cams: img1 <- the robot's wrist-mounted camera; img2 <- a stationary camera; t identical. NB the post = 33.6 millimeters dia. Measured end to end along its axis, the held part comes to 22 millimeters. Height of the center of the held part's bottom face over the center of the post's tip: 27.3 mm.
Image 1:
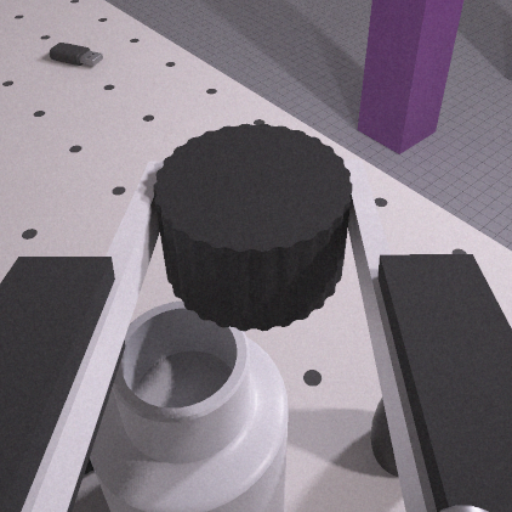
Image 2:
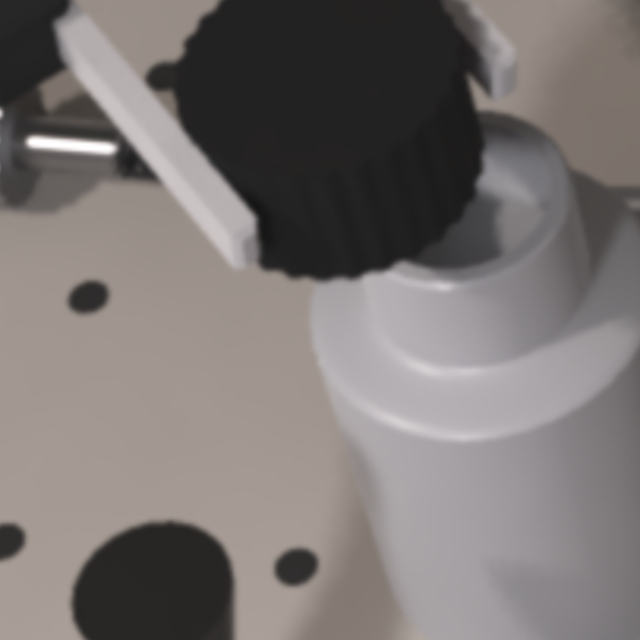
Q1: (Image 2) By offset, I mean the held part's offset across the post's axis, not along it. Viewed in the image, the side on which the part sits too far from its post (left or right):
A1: Left

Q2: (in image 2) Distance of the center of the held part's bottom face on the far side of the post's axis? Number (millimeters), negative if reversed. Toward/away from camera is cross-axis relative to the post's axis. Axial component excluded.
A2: -13

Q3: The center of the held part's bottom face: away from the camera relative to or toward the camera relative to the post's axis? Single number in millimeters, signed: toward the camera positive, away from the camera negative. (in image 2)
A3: +13
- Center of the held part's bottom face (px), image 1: [255, 257]
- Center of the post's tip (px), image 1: [179, 354]
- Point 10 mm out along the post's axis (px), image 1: [175, 328]
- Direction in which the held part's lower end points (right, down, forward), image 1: [-0.01, 0.78, 0.62]
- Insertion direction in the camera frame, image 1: [-0.01, 0.78, 0.62]
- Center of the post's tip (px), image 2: [457, 194]
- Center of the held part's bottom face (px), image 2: [346, 169]
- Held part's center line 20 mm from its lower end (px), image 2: [318, 76]
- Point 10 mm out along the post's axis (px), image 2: [446, 151]
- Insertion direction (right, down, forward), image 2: [0.11, 0.68, 0.73]
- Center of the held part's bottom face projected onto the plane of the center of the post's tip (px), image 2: [381, 289]
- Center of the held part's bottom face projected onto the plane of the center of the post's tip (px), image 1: [256, 332]
